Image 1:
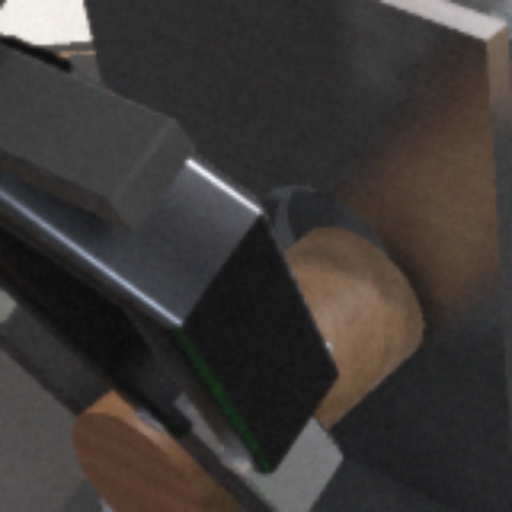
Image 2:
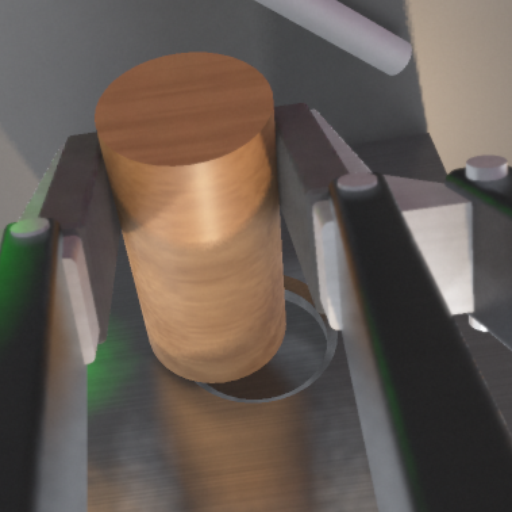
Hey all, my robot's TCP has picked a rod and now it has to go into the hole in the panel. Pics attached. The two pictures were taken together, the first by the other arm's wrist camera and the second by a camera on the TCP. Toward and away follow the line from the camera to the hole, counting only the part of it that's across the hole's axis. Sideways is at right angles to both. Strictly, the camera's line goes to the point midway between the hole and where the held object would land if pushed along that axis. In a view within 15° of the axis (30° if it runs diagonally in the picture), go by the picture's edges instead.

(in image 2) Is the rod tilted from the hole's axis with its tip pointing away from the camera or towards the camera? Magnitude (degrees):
0.9° away
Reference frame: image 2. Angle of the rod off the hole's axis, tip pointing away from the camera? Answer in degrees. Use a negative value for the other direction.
0.9
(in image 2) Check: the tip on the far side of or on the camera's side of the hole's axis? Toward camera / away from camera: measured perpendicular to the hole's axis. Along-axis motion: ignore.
Far side
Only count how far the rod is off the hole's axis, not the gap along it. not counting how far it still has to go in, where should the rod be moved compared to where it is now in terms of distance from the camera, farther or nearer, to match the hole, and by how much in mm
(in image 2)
nearer, 2.5 mm
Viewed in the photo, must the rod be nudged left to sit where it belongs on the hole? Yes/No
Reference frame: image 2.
No
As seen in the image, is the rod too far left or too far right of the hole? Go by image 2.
Too far left
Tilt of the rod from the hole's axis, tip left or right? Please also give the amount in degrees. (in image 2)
0.9° left
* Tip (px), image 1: (360, 293)
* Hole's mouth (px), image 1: (331, 263)
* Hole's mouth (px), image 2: (255, 333)
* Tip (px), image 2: (216, 324)
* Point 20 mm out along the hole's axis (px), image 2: (247, 265)
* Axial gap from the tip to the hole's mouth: 1.5 mm
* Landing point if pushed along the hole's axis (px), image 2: (217, 328)
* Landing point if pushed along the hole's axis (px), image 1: (365, 288)
